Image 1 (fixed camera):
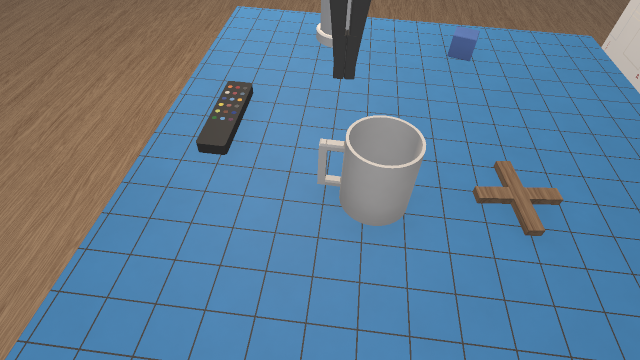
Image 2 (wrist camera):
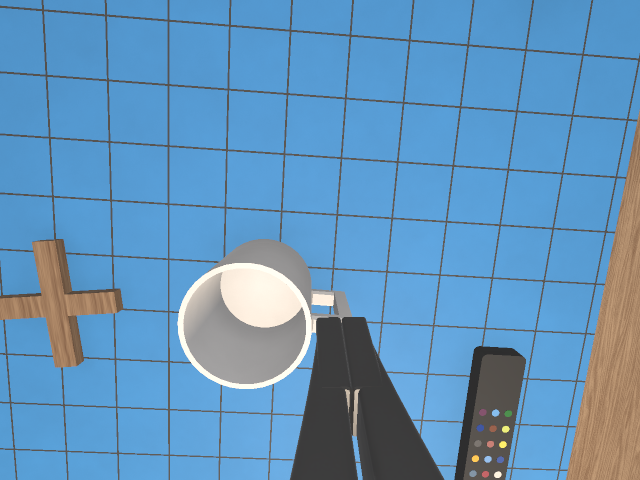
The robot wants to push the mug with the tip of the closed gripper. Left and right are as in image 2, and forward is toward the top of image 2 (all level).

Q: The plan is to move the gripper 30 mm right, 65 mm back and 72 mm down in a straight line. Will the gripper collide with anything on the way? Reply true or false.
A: false
